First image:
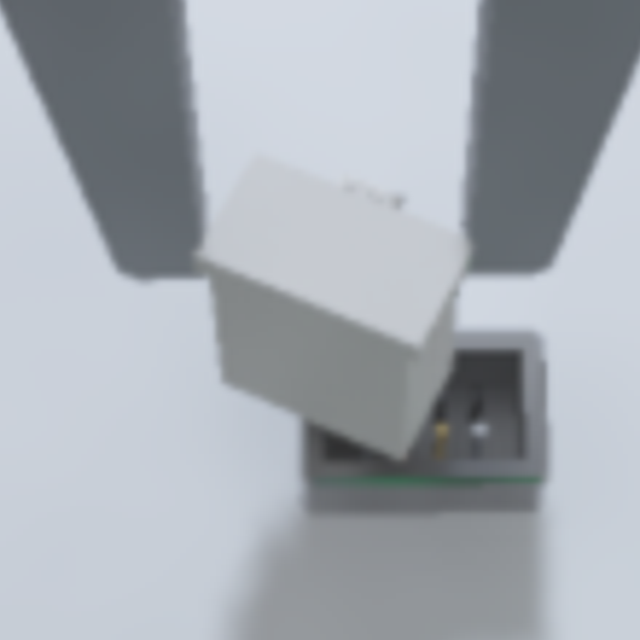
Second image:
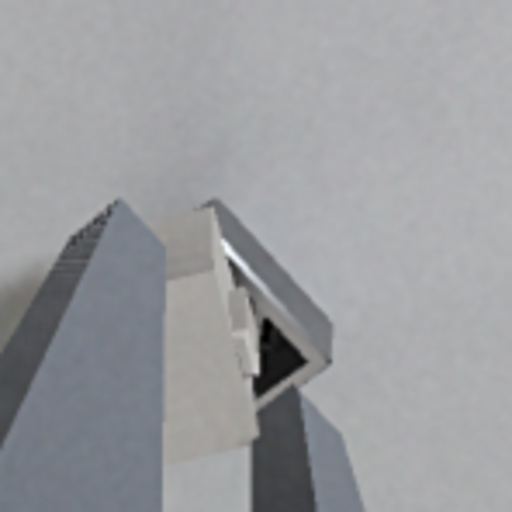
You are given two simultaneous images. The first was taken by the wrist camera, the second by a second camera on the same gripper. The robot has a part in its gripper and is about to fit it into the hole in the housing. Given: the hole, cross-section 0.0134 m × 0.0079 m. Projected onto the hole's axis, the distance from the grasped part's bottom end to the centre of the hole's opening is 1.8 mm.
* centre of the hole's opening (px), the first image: (423, 404)
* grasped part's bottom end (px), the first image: (336, 377)
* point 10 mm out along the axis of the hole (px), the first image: (429, 346)
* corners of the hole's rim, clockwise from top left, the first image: (321, 350), (522, 348), (527, 459), (323, 461)
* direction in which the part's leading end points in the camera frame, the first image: [0.00, 0.37, 0.93]
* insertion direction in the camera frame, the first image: [0.00, 0.26, 0.97]
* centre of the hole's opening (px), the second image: (223, 333)
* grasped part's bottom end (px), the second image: (188, 287)
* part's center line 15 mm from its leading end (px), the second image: (186, 363)
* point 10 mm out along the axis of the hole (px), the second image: (212, 392)
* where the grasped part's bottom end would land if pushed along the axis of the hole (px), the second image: (190, 277)
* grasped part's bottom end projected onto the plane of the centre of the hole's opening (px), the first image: (336, 387)
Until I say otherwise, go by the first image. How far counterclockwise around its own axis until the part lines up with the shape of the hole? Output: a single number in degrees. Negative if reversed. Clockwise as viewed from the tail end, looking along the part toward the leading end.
+26
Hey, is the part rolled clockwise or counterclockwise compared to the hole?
clockwise
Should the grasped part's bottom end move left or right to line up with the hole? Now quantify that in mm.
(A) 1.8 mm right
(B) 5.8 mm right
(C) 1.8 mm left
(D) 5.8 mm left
B
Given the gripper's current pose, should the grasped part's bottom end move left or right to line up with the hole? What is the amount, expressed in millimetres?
right, 5.8 mm
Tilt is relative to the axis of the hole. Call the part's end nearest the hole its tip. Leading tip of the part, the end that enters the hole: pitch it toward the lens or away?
Away
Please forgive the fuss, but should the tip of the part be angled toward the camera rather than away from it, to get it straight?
No
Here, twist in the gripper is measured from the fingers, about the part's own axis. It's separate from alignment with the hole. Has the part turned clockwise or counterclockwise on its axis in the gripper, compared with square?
clockwise
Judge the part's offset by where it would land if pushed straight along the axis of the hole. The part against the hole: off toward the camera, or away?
away
